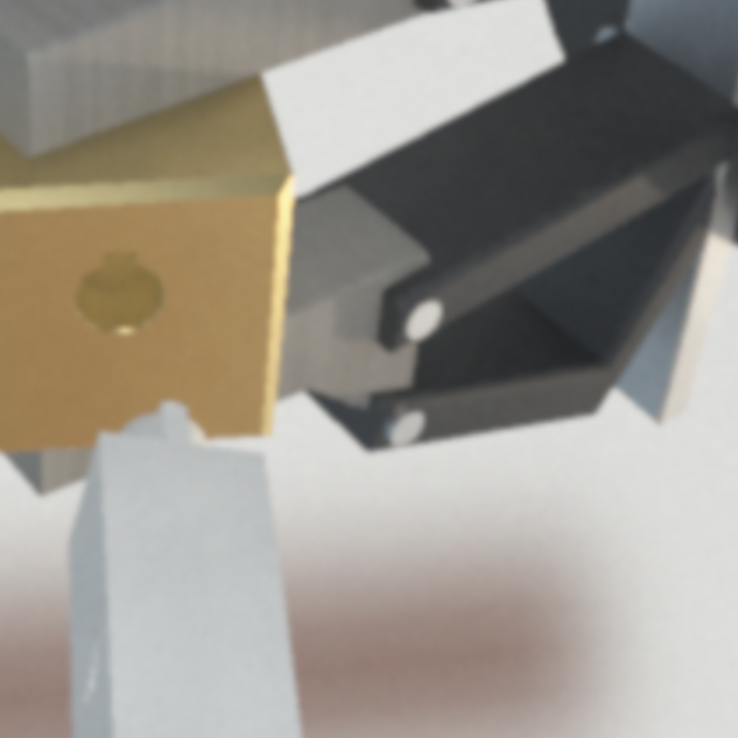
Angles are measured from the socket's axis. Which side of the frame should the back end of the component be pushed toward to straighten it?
Right
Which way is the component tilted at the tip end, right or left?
Right
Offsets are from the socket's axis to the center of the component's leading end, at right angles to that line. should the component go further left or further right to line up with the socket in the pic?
further left
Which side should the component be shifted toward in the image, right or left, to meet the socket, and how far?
Left, 1 mm
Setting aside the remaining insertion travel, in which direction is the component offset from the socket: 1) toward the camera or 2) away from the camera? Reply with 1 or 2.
1
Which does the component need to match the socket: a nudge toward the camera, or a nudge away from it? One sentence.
It needs a nudge away from the camera.
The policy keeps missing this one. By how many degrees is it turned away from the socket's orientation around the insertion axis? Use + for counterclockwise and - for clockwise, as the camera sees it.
-11.7°
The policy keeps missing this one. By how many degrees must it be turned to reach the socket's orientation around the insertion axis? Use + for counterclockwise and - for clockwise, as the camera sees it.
11.7°
